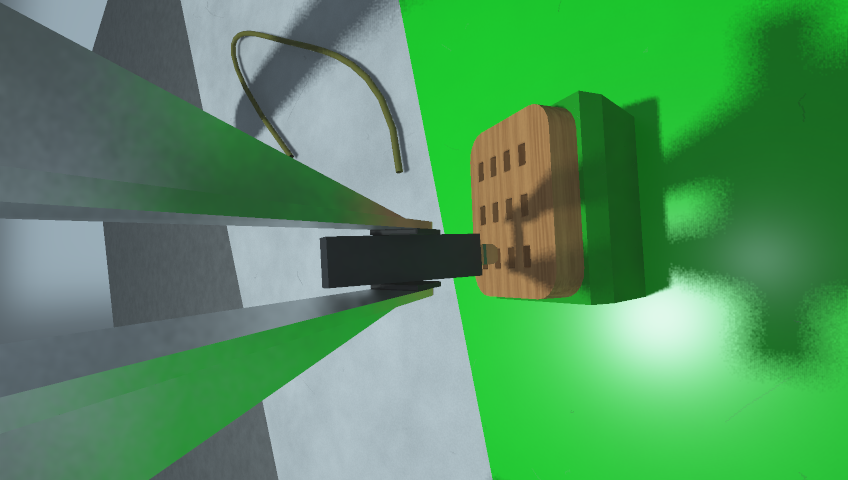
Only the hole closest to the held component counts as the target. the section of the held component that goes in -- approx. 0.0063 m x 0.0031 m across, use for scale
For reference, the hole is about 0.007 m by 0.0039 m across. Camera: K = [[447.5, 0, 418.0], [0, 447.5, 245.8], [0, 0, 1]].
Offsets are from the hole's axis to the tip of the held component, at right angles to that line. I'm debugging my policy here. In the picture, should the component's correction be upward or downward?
Downward
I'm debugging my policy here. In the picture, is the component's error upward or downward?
Upward
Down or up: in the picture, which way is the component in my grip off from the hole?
up
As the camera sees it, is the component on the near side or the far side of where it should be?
the far side
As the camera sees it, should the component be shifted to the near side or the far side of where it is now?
the near side
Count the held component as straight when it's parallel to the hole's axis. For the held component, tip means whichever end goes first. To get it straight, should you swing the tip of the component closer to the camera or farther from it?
closer
